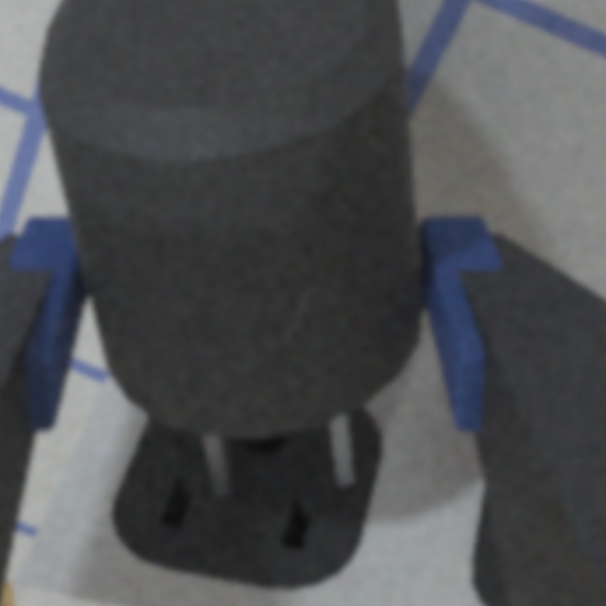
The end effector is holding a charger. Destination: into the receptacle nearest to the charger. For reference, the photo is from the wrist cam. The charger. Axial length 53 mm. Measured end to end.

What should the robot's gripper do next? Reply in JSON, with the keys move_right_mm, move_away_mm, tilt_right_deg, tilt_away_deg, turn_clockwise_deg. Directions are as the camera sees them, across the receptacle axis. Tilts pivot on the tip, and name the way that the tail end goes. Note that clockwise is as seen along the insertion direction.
{"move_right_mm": -3.5, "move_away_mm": -4.2, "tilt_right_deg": 7, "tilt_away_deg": -1, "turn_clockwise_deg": 14}
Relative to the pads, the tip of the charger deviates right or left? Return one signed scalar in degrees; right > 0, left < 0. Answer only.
7
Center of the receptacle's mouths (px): (250, 474)
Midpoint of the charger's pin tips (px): (283, 434)
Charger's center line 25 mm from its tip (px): (254, 252)
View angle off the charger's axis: 45°
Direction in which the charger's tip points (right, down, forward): [0.12, 0.78, 0.62]
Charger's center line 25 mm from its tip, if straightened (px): (285, 253)
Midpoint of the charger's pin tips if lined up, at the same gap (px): (250, 463)
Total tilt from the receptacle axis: 7°
